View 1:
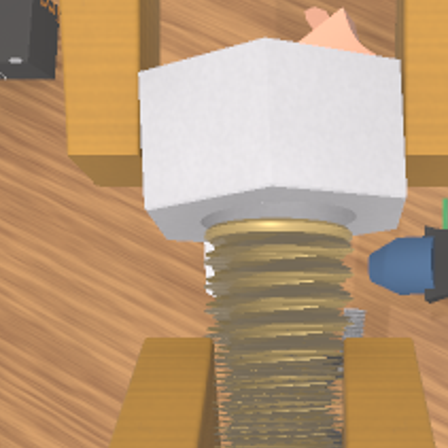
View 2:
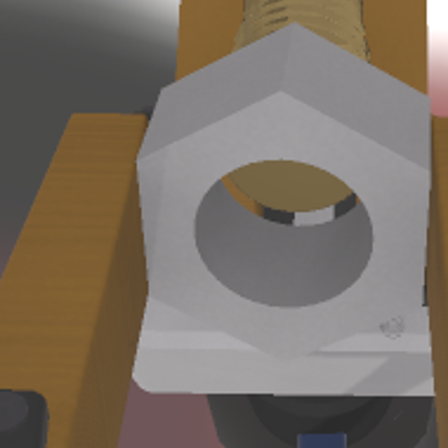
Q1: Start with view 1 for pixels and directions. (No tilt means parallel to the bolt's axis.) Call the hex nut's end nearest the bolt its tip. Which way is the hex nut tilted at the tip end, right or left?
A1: Right
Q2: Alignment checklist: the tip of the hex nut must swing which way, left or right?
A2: left
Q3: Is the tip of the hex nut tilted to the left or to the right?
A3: The tip is tilted to the right.
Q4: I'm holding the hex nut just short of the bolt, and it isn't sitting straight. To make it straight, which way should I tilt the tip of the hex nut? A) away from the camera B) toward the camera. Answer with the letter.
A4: A
